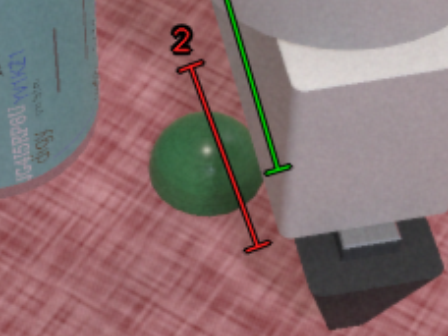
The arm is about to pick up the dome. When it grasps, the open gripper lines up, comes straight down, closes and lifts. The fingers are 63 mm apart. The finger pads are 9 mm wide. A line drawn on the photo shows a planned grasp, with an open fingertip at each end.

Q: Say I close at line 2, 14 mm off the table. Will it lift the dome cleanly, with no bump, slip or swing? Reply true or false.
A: false
